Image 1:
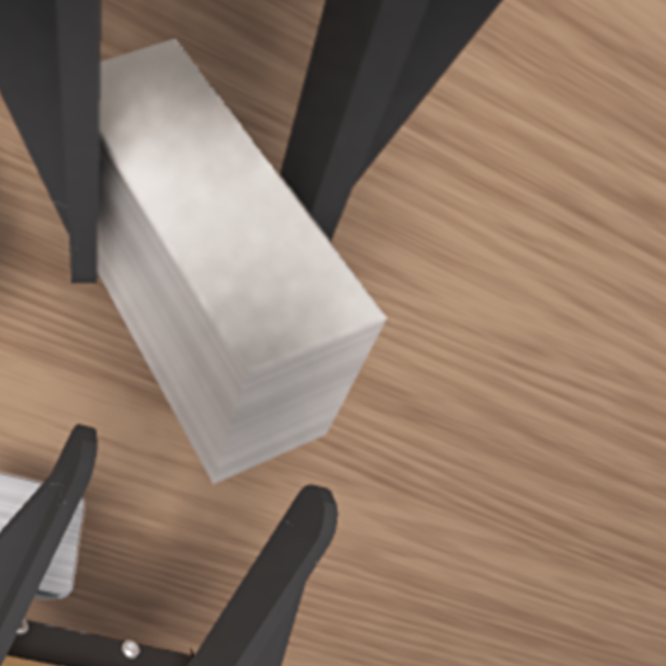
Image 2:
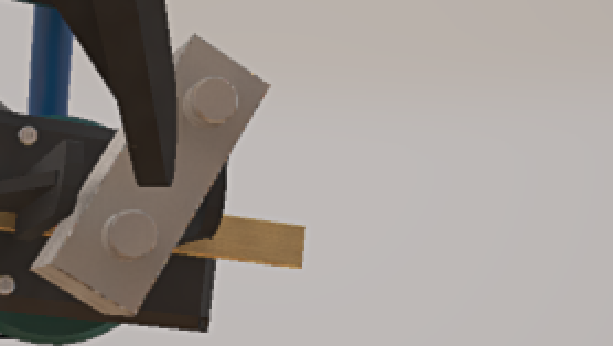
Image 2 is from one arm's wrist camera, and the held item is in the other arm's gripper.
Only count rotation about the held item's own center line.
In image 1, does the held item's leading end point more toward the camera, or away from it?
Away

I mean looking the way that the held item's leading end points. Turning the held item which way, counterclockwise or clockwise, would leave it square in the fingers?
Clockwise
